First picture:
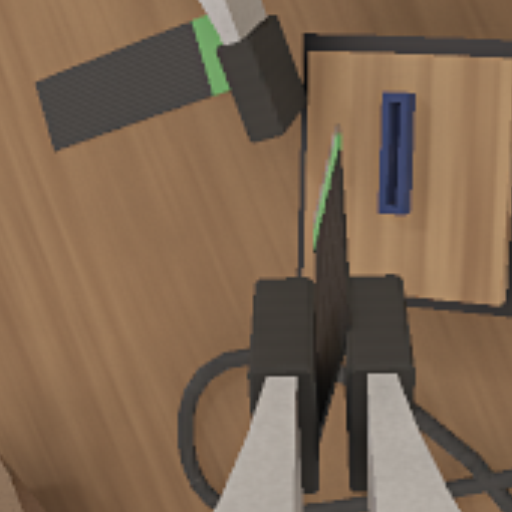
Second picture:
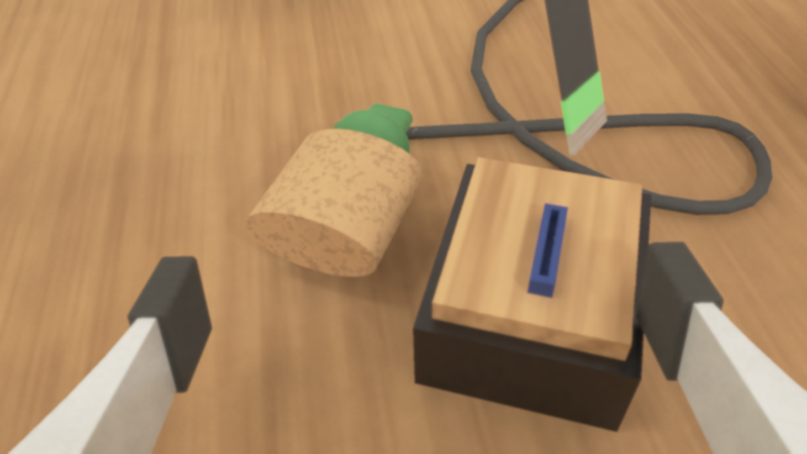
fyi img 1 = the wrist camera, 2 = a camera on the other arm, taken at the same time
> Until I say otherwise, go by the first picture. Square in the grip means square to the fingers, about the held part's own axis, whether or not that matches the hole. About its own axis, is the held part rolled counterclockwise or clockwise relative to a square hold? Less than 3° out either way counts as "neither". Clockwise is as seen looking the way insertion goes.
clockwise
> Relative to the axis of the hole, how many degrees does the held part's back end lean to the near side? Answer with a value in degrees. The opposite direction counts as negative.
+13
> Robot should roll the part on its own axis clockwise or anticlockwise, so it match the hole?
anticlockwise
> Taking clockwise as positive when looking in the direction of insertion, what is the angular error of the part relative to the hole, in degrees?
13°
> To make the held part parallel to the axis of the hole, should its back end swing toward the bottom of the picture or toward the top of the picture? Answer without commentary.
up
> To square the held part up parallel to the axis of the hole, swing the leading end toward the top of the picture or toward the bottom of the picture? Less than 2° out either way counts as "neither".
down
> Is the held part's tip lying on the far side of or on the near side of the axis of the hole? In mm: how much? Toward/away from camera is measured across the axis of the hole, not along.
far side, 4 mm
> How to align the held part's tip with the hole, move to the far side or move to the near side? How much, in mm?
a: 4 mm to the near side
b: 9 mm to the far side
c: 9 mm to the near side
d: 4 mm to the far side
a
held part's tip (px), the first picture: [326, 174]
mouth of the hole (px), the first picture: [393, 154]
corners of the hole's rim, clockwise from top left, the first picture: [390, 102], [399, 102], [395, 205], [386, 205]
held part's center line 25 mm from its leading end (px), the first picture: [329, 250]
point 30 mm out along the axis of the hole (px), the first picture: [344, 169]
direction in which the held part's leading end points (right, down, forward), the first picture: [0.01, -0.50, 0.87]
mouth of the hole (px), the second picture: [549, 240]
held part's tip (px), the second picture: [589, 137]
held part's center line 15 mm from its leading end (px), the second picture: [576, 58]
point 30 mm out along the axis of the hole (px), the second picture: [571, 134]
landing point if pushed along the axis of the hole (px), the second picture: [566, 239]
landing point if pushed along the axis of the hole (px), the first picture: [375, 159]
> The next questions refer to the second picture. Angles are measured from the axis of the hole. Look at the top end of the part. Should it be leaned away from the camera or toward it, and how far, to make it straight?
Toward the camera, 20 degrees
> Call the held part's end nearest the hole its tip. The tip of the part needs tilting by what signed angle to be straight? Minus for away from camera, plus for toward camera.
-20°
